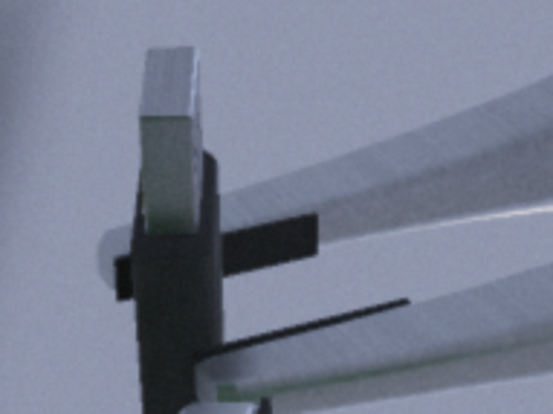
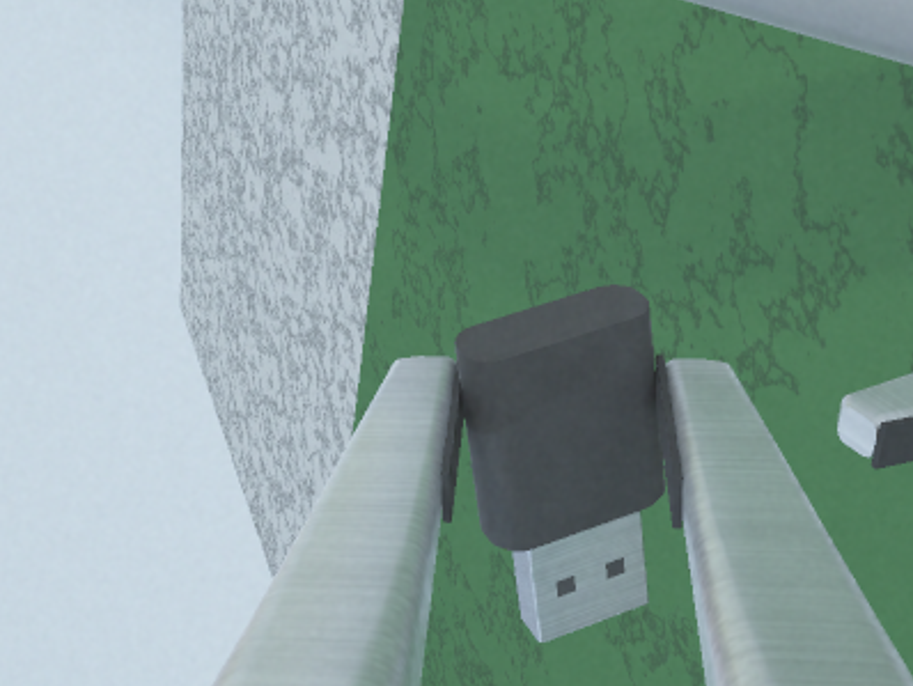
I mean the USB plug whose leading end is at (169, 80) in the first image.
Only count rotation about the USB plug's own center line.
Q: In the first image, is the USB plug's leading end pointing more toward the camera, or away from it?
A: Toward
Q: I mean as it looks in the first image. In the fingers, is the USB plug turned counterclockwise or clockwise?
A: Clockwise
